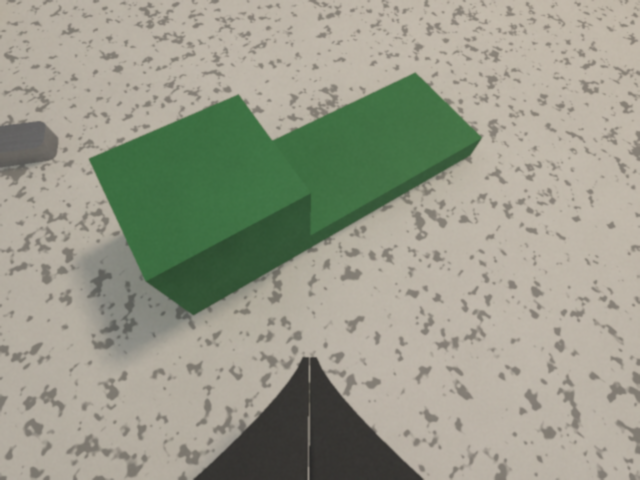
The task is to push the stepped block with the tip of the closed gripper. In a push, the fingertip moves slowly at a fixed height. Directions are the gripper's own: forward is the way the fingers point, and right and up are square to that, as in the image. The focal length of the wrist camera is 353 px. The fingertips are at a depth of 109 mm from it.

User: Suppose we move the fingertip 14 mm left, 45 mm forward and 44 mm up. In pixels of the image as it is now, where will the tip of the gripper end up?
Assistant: (273, 188)

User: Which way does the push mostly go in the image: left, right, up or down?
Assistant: up

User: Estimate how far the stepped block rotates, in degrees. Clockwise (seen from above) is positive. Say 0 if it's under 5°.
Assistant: 0

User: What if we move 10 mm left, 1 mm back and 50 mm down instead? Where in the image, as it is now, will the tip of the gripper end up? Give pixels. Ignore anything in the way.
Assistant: (279, 477)

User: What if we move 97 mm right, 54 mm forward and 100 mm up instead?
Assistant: (586, 32)

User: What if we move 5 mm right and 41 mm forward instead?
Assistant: (321, 295)

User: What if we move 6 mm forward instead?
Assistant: (309, 351)

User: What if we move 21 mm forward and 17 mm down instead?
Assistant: (309, 362)
